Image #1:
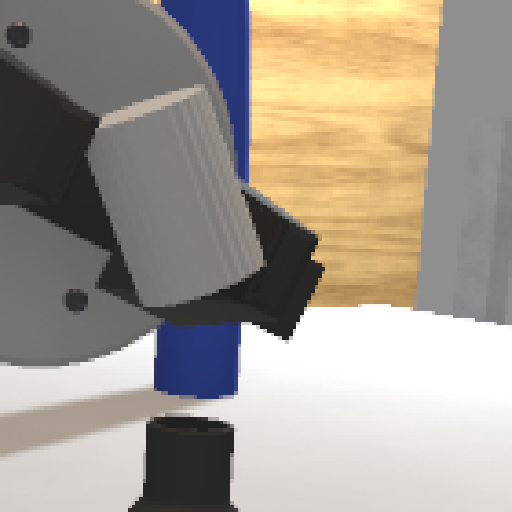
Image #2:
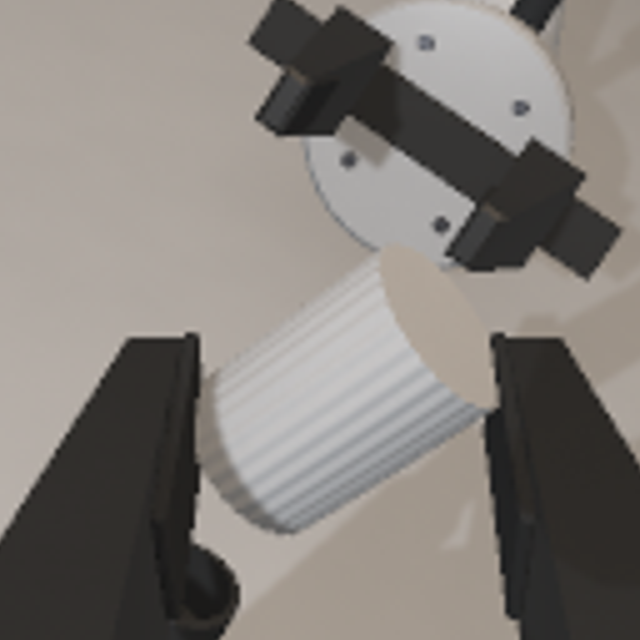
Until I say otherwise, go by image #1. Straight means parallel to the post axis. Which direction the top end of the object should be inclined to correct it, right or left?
It should be inclined to the right.
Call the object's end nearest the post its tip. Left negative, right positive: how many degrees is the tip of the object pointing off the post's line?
23°
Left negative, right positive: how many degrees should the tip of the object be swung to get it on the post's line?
-23°
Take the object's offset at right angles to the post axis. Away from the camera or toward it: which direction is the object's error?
Toward the camera.
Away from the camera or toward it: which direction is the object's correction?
Away from the camera.
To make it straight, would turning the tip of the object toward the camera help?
Yes
